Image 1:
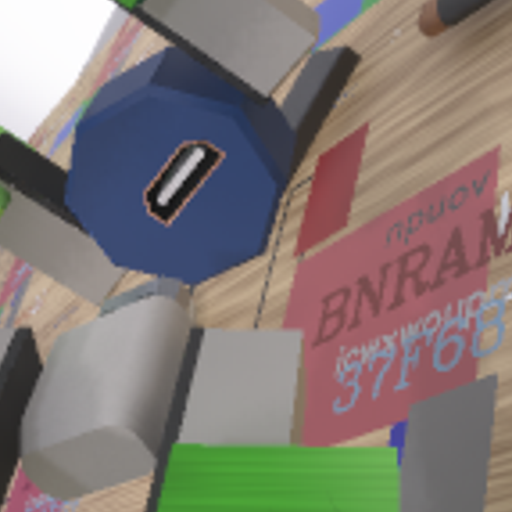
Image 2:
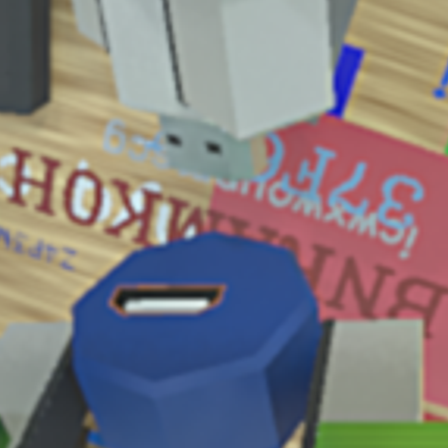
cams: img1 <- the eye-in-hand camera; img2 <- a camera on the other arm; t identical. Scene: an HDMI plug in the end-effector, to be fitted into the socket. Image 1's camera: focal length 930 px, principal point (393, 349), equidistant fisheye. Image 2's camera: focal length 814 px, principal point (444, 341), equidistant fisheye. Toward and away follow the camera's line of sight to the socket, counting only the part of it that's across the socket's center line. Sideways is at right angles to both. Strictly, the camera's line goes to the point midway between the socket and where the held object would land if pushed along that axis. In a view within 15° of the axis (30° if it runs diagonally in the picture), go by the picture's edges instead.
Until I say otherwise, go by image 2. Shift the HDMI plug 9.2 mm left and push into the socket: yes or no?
No. Roll the HDMI plug 25° counterclockwise, as seen from its back end. Then make that move, and slide it straight in.
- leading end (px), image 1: (141, 299)
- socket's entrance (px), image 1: (179, 179)
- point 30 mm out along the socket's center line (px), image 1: (132, 304)
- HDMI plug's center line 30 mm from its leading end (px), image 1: (87, 460)
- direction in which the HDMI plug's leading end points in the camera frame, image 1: [0.00, -0.64, 0.77]
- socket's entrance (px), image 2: (164, 299)
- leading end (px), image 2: (210, 167)
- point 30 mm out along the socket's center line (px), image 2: (115, 86)
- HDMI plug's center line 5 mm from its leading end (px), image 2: (204, 130)
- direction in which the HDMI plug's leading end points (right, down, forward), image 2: [0.00, 0.76, 0.65]
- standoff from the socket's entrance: 17.4 mm
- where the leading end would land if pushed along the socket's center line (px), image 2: (232, 283)
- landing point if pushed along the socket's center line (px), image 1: (166, 230)
